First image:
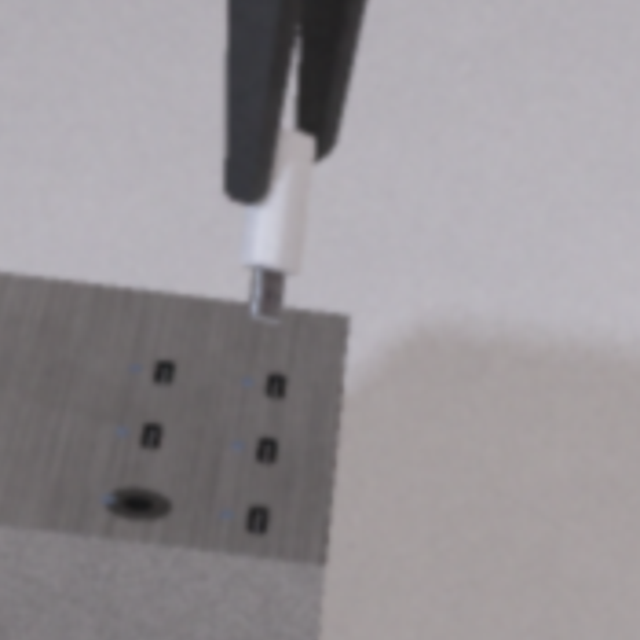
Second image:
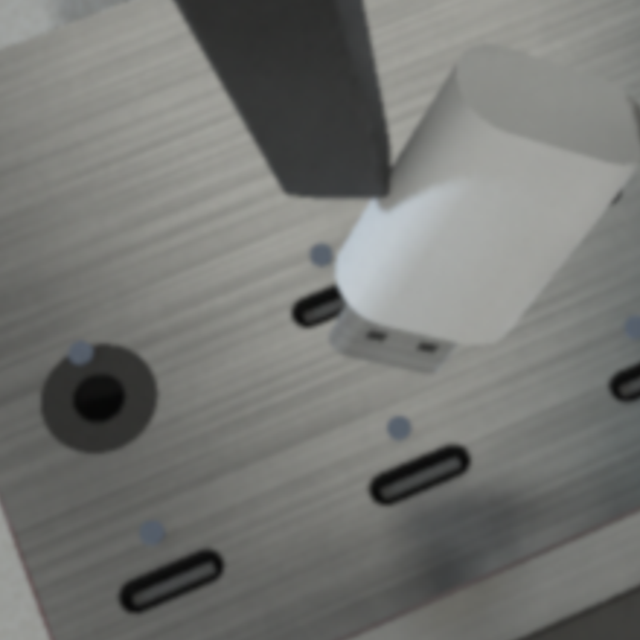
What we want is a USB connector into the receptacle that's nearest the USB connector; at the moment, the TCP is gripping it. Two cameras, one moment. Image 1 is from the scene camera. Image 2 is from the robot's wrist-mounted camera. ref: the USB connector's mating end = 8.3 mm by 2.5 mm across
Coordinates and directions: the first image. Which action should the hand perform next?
Tilt the USB connector's back end 30° to the near side, pivoting on its tip. Twist it 24° counterclockwise, as seen from its back end. Shift the USB connector 2.5 mm right. Then guide it straight in.
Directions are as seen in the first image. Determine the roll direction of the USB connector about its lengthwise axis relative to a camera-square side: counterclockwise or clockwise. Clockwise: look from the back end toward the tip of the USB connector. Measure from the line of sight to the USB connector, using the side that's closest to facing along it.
clockwise
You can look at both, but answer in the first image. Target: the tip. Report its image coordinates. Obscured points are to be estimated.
[264, 319]
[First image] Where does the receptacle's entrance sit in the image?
[267, 450]
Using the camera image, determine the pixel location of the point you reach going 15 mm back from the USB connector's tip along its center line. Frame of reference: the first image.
[275, 215]
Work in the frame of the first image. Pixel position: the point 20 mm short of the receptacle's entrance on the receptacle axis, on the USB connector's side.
[281, 325]
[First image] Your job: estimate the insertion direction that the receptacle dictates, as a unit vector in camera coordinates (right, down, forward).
[-0.09, 0.94, 0.33]
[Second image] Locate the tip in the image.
[384, 352]
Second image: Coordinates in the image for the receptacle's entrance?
[419, 474]
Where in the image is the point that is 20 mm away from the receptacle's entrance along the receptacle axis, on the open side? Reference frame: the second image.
[393, 387]
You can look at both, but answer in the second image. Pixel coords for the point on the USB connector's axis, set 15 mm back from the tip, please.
[471, 226]
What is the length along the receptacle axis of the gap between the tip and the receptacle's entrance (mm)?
20.4
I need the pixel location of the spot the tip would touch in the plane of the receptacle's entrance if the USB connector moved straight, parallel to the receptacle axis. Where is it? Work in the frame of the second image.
[412, 445]
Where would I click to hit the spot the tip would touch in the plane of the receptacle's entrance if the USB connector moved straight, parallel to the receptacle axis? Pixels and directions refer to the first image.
[249, 447]
